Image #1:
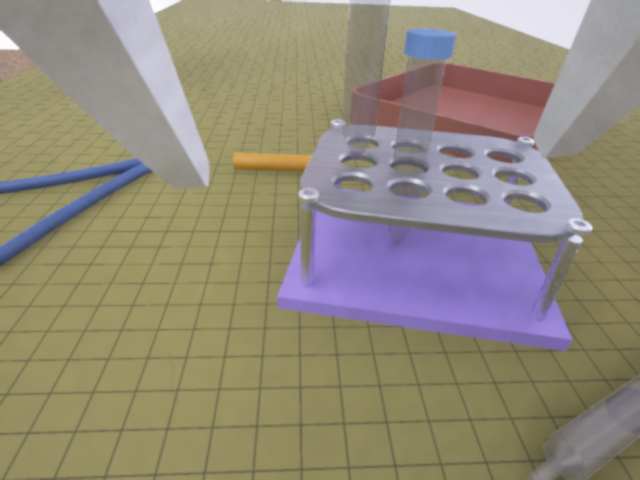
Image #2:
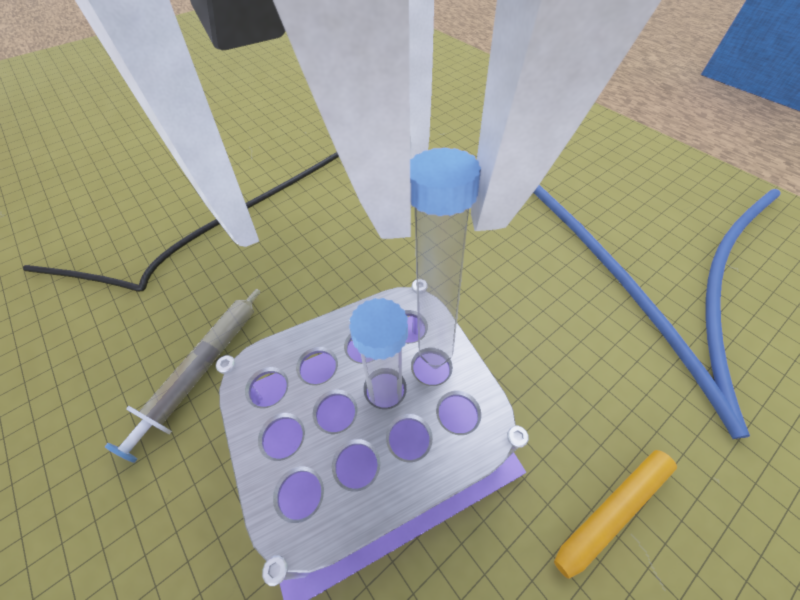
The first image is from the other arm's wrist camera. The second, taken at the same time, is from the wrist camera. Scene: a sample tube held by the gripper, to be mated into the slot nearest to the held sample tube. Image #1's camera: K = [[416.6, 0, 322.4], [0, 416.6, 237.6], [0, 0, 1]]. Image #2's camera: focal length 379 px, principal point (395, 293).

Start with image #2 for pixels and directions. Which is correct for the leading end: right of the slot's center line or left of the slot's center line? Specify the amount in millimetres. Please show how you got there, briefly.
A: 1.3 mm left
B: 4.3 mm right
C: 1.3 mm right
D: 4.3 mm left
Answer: Leading end at (435, 365), slot at (431, 366)
Gap along the axis ≈ 0.3 mm
Pushed straight in, it lands at (435, 365)
Its miss has a component of 3.5 px right
Scale that way ≈ 2.71 px/mm
Offset = 3.5 / 2.71 = 1.3 mm
=> C
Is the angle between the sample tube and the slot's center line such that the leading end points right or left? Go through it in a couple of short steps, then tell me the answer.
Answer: Leading end at (435, 365)
50 mm back along its center line: (438, 272)
If it were straight, that would be at (448, 284)
The difference has a component of 11.6 px left
At about 3.77 px/mm, that's 11.6 / 3.77 = 3.1 mm
Its top leans asin(3.1 / 50) = 4° that way, so its leading end points right
=> right
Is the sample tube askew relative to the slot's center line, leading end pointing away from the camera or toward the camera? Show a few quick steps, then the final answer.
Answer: Leading end at (435, 365)
50 mm back along its center line: (438, 272)
If it were straight, that would be at (448, 284)
The difference has a component of 10.7 px away from the camera
At about 2.95 px/mm, that's 10.7 / 2.95 = 3.6 mm
Its top leans asin(3.6 / 50) = 4° that way, so its leading end points toward the camera
=> toward
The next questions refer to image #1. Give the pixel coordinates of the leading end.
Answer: (356, 158)
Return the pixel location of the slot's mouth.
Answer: (359, 159)
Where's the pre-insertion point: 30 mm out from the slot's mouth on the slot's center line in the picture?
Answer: (366, 78)
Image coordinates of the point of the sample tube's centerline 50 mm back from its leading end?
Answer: (368, 13)
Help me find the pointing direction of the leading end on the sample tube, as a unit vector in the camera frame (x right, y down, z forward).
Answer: [-0.03, 0.77, 0.64]
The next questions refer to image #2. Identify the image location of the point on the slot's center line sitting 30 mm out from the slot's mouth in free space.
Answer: (437, 324)
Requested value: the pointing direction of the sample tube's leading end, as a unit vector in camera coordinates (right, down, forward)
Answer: [0.06, 0.65, 0.76]
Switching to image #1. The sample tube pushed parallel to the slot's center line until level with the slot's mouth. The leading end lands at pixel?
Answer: (355, 158)
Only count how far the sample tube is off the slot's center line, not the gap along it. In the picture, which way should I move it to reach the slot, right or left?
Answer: right
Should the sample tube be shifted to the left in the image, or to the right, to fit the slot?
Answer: It should be shifted to the right.
